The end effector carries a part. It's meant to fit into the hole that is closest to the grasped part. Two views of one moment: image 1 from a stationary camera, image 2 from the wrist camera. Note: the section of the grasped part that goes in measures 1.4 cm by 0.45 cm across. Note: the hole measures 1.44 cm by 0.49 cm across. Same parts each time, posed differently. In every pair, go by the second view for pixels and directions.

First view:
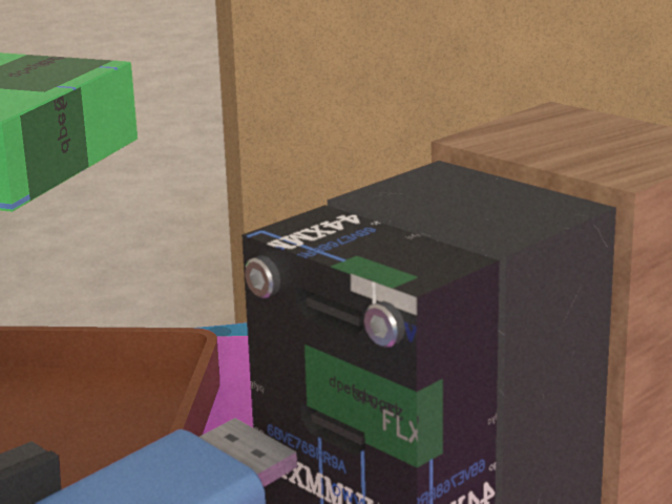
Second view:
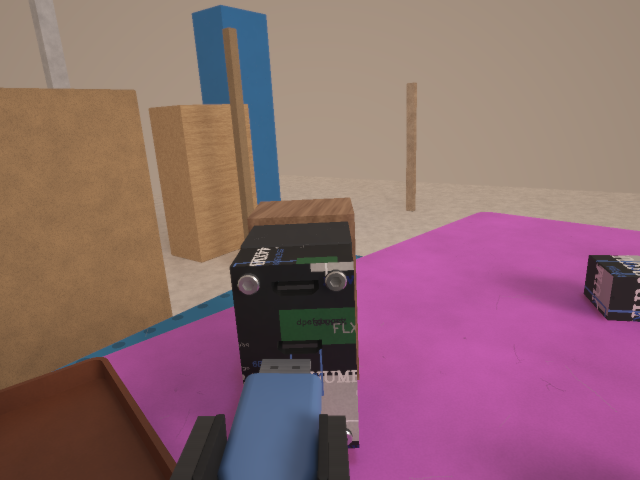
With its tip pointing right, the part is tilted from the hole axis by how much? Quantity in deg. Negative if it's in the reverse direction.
0.0
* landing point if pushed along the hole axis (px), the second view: (290, 345)

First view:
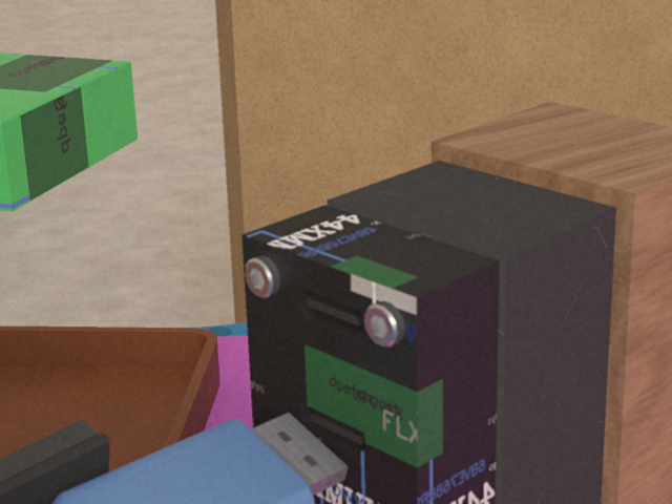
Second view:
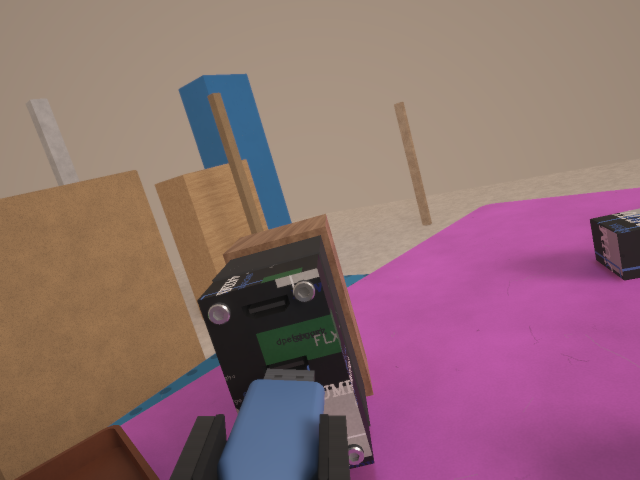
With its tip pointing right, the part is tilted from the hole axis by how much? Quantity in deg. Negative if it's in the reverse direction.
+2.2
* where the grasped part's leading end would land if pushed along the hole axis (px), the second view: (292, 367)

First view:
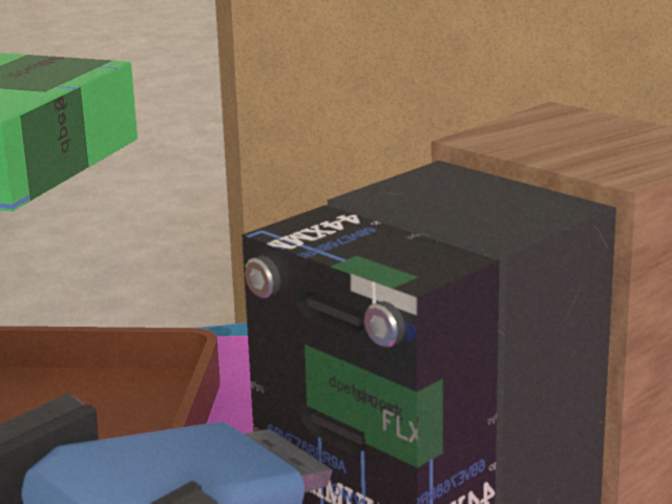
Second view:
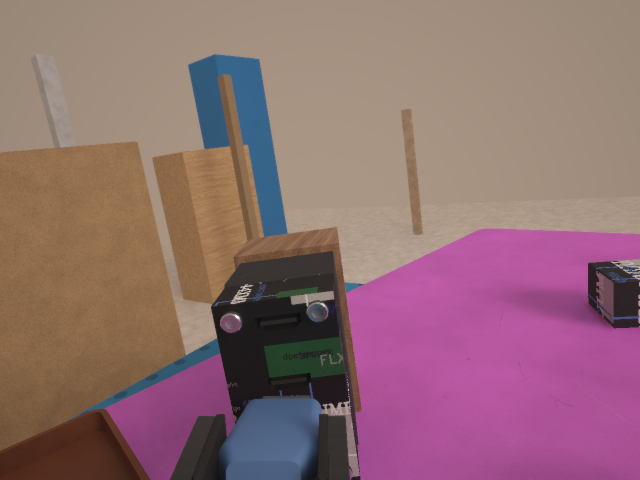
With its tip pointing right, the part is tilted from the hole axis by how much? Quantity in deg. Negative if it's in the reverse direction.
+2.9
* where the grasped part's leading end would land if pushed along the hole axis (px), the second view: (289, 389)
